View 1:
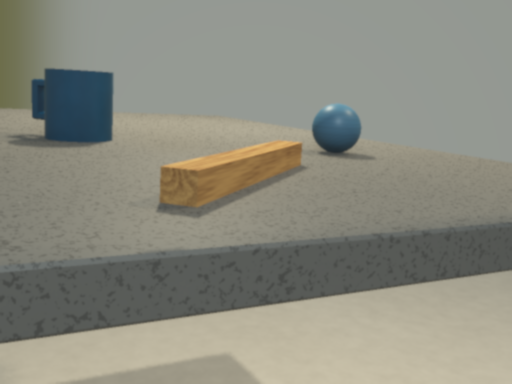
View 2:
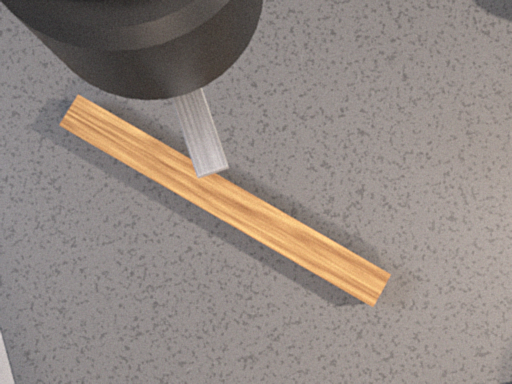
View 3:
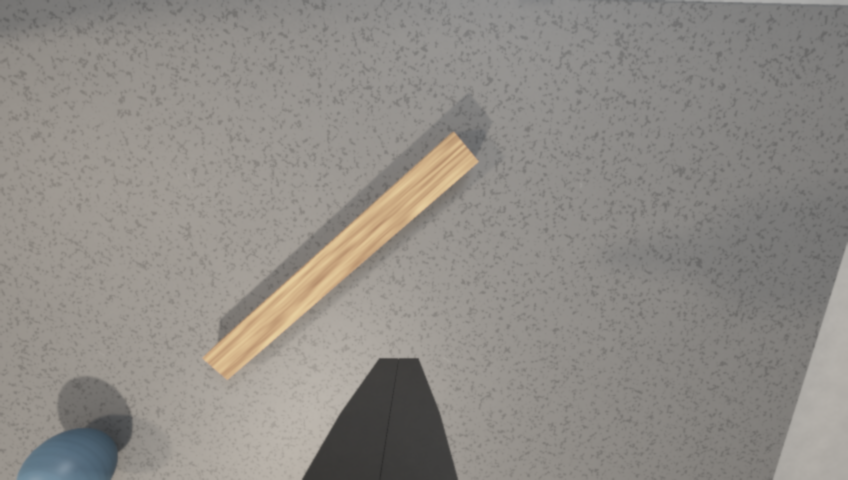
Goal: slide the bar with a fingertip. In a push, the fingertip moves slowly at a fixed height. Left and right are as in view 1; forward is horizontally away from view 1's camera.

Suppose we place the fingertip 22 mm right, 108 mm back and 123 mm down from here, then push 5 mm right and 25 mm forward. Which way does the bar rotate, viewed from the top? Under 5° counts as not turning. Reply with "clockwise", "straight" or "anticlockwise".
straight
